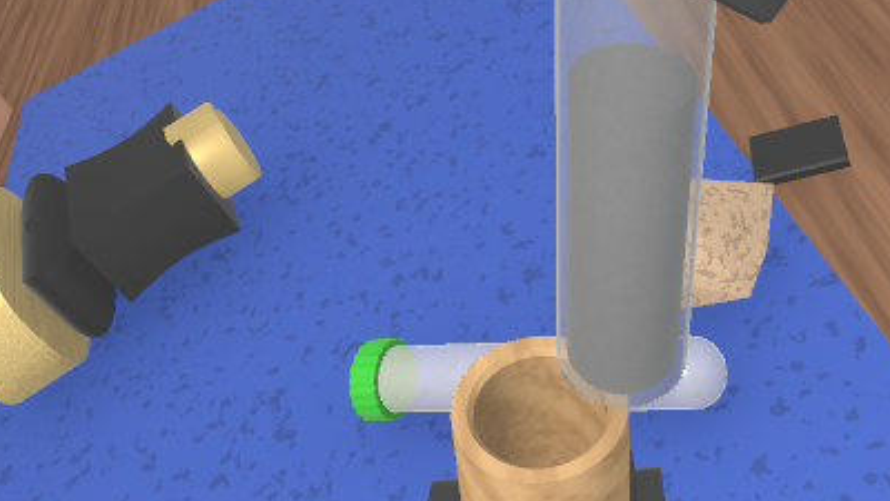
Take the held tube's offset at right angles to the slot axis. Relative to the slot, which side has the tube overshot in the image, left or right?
Right

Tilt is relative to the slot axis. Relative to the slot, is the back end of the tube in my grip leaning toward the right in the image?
Yes

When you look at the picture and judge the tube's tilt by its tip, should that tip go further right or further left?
The tip should go further right.

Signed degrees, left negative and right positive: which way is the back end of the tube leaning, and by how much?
+1.9°

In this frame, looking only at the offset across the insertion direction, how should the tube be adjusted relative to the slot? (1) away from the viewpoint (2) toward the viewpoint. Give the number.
2
